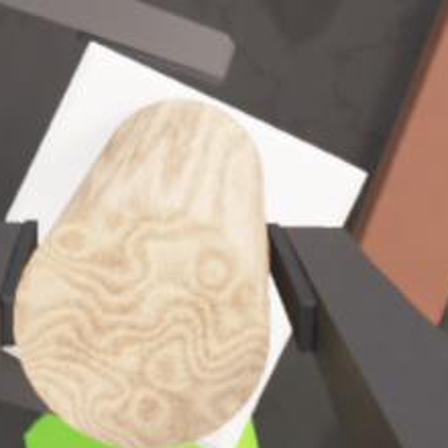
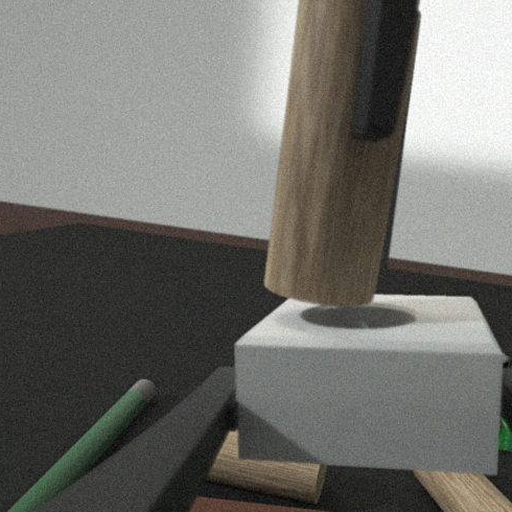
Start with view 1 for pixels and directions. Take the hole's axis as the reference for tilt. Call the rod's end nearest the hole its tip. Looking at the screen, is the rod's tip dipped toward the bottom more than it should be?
No
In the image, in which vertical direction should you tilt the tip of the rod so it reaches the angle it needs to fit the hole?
Down
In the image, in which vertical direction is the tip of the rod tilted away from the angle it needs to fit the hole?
Up
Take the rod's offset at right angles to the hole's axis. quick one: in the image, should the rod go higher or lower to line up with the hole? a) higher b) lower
b
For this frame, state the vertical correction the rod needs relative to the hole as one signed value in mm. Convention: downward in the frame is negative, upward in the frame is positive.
-7.2 mm
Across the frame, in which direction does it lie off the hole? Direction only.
right
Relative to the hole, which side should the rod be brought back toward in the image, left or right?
Left
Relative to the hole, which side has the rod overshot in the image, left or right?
Right
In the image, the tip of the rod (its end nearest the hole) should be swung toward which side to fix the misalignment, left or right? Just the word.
left
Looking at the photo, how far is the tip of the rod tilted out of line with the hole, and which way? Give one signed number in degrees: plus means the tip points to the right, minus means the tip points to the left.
6.4°
